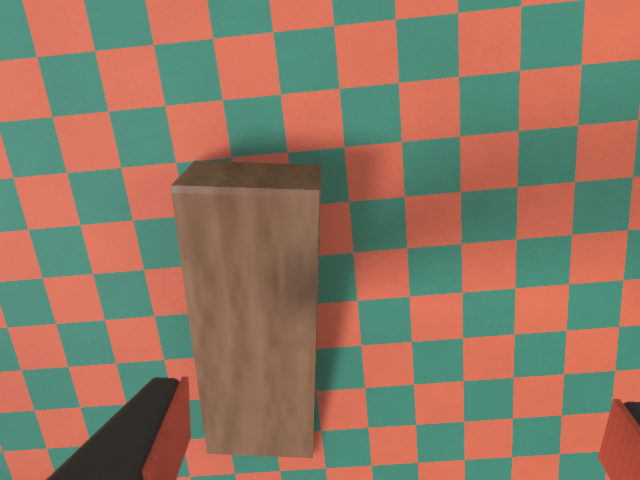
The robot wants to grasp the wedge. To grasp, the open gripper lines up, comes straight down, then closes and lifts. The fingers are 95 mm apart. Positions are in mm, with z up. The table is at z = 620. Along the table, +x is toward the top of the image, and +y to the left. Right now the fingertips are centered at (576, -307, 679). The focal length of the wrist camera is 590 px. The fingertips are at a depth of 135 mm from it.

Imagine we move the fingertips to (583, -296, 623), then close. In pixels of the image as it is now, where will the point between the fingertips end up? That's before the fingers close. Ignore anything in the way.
(345, 286)

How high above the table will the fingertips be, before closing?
3 mm

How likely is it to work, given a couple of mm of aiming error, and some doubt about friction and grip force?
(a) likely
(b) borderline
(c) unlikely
b
